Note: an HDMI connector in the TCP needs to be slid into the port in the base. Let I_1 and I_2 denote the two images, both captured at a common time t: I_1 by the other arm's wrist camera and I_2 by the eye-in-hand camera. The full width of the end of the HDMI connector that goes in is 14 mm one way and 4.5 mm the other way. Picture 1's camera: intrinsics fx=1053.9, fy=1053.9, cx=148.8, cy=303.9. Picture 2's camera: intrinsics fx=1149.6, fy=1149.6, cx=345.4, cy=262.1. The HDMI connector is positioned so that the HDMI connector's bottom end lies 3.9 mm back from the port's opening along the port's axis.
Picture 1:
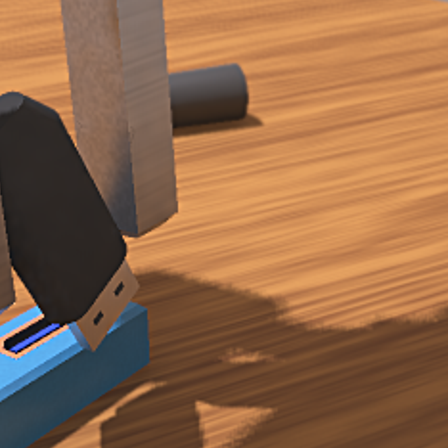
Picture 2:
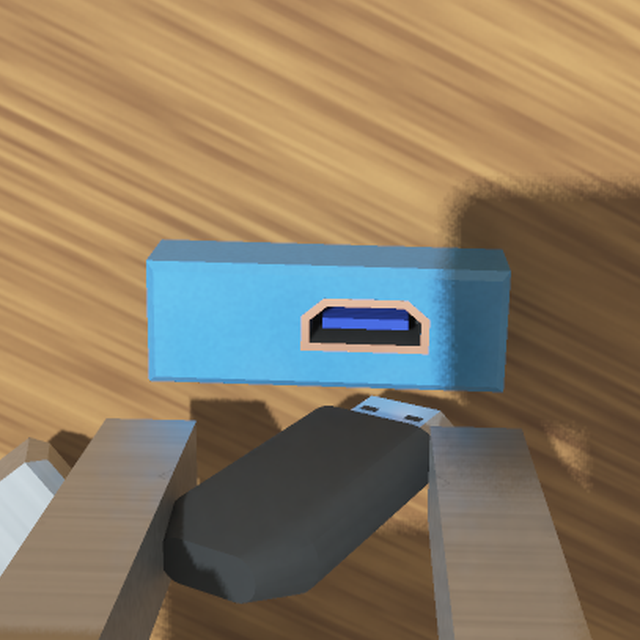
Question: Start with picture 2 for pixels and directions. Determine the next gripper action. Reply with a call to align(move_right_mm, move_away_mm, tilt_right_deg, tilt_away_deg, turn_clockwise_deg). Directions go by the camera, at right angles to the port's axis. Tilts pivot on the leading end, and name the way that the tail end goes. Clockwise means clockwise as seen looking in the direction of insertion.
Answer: align(-5.2, -11.3, 27, 1, 1)

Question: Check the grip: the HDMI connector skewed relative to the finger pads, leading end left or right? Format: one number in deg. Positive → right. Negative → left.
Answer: 27
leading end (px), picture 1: (107, 316)
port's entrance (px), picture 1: (36, 332)
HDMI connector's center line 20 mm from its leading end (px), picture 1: (60, 236)
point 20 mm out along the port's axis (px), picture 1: (25, 222)
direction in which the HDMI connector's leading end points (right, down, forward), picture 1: [0.32, 0.61, 0.73]
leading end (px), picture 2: (406, 418)
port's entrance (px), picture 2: (365, 326)
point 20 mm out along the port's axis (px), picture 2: (362, 382)
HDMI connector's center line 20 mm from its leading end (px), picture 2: (328, 477)
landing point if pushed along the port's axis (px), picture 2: (405, 407)
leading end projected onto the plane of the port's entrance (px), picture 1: (108, 336)

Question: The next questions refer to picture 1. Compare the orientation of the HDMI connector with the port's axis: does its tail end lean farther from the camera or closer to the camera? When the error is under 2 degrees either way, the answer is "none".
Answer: closer
